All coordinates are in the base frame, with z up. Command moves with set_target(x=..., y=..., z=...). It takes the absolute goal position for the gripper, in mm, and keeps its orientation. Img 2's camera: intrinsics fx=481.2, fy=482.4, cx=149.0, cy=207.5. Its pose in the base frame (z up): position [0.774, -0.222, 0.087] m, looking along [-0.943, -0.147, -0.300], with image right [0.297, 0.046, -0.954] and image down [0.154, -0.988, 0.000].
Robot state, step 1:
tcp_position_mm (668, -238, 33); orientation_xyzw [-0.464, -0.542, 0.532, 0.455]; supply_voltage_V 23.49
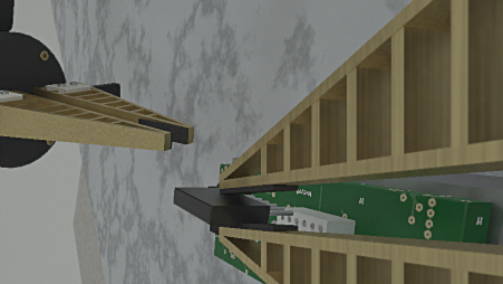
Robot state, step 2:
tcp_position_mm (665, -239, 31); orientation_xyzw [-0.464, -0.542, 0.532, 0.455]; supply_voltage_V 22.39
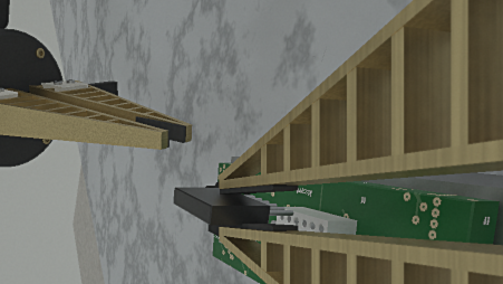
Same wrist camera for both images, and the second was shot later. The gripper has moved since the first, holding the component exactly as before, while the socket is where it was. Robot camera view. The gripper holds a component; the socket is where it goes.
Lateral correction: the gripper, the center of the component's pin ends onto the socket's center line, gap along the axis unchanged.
set_target(x=665, y=-244, z=31)
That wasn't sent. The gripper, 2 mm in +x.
set_target(x=667, y=-239, z=31)
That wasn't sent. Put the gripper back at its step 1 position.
set_target(x=668, y=-238, z=33)
